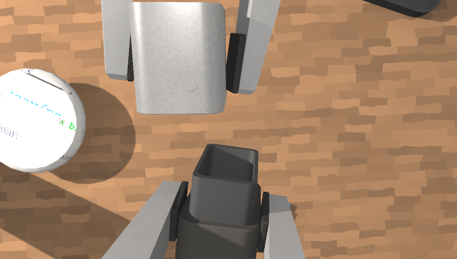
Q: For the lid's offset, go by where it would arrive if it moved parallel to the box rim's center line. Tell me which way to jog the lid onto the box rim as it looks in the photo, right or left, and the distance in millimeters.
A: Right, 17 millimeters
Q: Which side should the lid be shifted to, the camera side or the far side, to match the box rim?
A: The camera side, 4 mm.
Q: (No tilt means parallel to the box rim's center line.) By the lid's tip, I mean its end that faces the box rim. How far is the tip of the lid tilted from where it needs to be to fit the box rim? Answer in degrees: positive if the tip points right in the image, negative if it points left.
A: +8°
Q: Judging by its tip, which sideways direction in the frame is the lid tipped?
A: Right
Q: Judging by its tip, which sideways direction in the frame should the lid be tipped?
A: Left
